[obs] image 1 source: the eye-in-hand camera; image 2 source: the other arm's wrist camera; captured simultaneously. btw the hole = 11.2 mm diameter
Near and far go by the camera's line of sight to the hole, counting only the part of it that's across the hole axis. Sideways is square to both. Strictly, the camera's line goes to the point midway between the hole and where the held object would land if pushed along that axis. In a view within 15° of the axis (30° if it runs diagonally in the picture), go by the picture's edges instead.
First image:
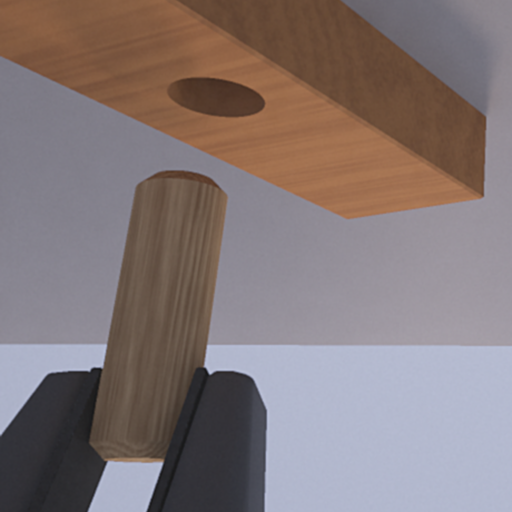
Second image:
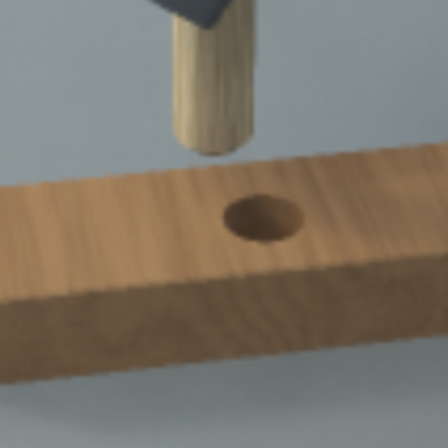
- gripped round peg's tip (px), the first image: (184, 180)
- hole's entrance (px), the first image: (216, 98)
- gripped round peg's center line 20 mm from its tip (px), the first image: (158, 340)
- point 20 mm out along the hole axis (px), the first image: (191, 259)
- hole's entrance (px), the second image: (263, 218)
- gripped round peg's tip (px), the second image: (213, 141)
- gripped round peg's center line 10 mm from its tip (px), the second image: (214, 78)
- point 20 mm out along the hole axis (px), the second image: (266, 92)
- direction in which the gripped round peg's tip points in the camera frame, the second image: [0.01, 0.79, 0.62]
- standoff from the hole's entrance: 7.4 mm
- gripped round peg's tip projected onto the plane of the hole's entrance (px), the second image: (213, 185)
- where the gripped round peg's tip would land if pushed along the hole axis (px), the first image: (193, 126)
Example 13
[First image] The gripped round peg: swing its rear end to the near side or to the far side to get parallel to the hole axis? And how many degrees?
0°
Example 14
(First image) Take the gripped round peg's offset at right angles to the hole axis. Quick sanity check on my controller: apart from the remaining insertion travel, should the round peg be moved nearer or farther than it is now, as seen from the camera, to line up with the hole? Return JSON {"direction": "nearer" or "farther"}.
{"direction": "nearer"}
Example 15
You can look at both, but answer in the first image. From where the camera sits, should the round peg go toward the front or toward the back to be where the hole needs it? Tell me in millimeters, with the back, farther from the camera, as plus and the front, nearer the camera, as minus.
-10.1 mm
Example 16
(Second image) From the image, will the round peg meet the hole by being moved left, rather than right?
No
